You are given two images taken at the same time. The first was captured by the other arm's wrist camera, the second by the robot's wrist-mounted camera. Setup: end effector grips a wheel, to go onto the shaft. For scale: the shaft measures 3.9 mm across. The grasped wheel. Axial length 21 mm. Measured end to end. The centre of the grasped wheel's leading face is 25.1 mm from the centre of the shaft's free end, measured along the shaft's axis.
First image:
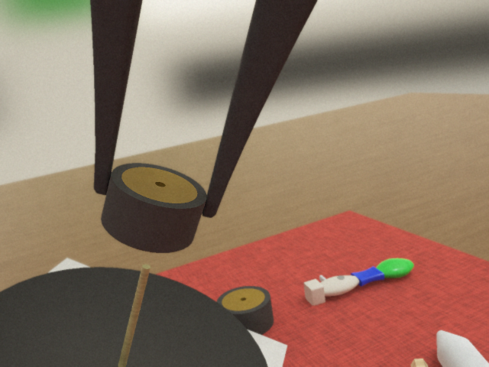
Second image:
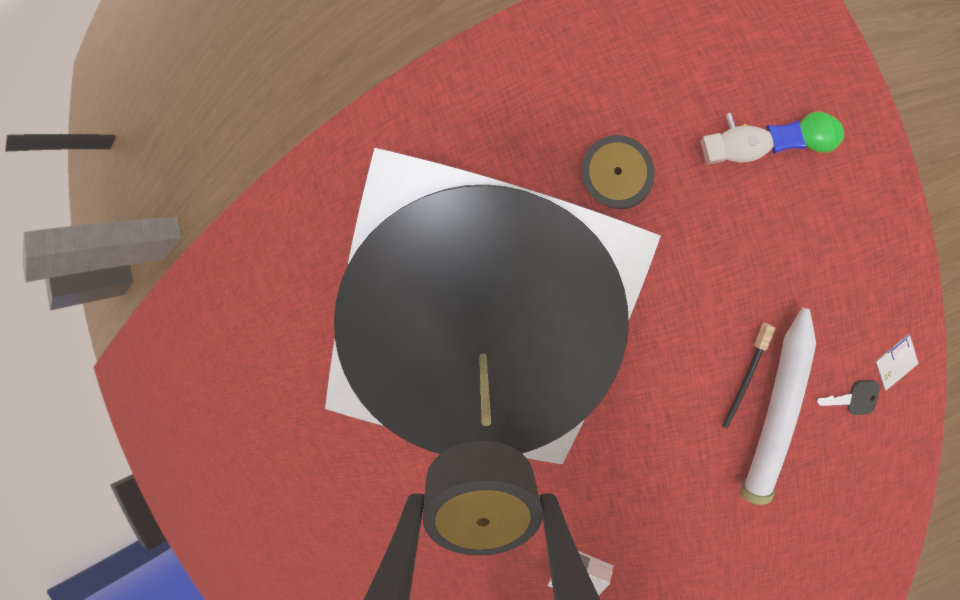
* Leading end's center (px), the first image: (148, 227)
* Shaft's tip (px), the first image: (146, 266)
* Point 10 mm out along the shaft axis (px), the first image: (150, 248)
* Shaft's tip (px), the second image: (486, 422)
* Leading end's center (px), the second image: (479, 480)
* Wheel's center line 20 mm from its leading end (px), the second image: (482, 520)
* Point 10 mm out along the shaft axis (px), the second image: (487, 436)
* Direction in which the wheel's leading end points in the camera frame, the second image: [-0.05, -0.32, 0.95]
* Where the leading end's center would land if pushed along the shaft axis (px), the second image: (479, 440)
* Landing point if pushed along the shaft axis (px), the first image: (136, 276)
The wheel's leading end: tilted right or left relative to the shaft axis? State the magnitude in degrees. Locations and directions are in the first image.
Left, 2 degrees
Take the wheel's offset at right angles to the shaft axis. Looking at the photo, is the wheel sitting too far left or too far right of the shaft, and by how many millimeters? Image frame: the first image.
Too far left, 3.2 mm
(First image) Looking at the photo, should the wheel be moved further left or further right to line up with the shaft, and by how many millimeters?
Further right, 3.2 mm
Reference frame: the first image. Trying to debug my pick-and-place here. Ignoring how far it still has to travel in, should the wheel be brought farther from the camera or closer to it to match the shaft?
Farther
